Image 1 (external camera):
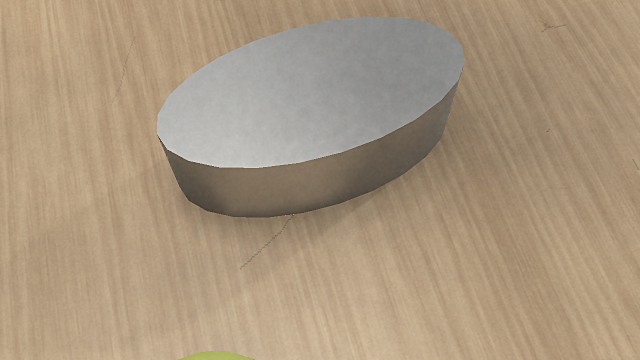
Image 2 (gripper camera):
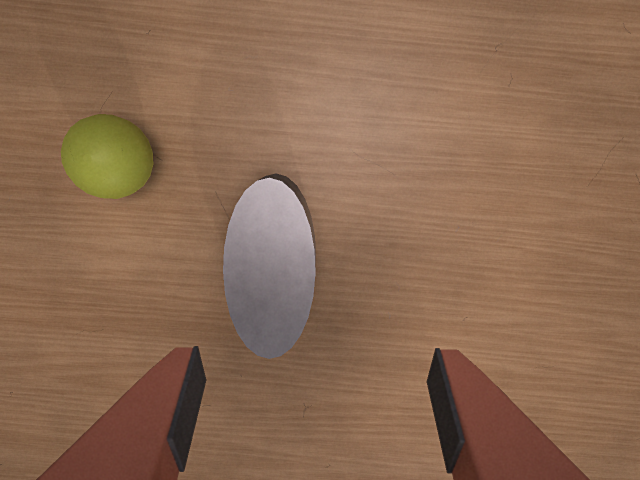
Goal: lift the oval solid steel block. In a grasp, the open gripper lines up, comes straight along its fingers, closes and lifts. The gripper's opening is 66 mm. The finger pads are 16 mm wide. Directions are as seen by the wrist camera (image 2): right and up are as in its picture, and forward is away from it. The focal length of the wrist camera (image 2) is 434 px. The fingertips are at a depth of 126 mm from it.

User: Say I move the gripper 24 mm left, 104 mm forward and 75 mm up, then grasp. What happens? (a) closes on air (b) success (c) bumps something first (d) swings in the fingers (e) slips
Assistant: e

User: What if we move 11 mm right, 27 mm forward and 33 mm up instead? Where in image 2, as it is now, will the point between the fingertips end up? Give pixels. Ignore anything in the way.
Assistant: (349, 248)

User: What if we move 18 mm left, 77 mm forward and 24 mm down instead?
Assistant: (279, 368)

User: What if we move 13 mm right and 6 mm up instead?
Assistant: (362, 342)

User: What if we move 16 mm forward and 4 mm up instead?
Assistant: (317, 339)
